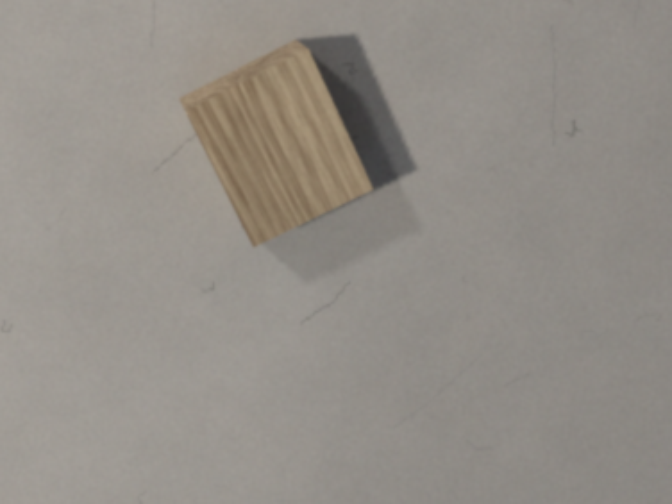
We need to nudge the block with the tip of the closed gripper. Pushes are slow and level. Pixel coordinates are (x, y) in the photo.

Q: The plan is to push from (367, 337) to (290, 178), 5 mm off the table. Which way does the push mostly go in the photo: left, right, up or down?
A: up

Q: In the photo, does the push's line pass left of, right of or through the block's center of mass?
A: Through it

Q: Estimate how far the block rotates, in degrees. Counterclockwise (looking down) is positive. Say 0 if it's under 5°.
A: 0
